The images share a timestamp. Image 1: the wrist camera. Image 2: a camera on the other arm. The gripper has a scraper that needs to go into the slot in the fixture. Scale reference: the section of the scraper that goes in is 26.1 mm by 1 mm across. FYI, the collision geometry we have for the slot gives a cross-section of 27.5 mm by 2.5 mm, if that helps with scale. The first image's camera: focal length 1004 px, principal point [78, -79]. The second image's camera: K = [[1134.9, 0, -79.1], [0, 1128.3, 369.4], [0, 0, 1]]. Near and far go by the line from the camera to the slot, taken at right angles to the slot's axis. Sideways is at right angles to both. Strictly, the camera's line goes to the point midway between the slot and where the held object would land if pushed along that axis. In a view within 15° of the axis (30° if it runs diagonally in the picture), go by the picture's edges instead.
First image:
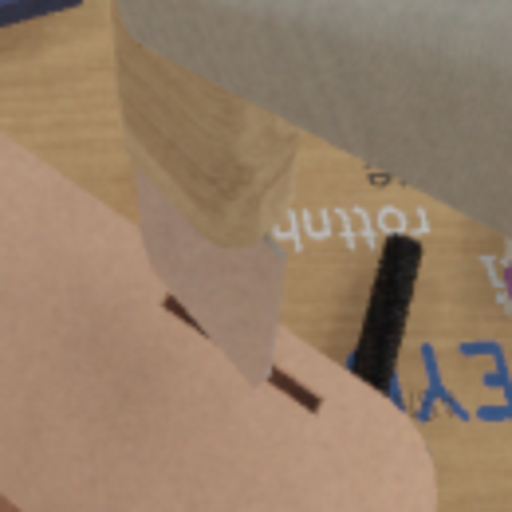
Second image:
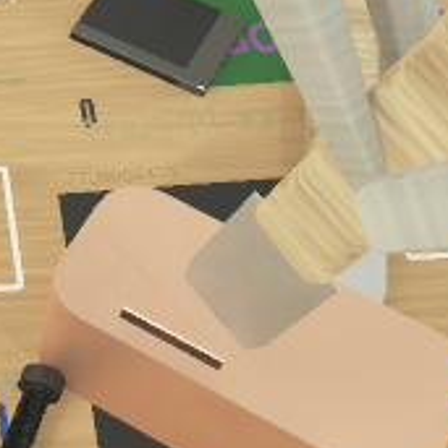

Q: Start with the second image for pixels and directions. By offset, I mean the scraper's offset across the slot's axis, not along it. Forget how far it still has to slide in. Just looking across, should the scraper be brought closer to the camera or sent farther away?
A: closer
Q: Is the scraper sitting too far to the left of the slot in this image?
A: No
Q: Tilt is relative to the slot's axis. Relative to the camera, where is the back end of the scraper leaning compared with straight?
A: Toward the camera
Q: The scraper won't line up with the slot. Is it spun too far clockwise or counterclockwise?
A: It's spun 19° too far clockwise.
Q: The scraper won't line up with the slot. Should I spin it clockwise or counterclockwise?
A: Spin it 19° counterclockwise.
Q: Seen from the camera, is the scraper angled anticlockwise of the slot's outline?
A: No
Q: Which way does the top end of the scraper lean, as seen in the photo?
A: Right
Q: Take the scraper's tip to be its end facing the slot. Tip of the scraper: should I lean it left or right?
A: Right.
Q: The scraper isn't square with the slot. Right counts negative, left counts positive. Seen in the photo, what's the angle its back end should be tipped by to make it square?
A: 11°
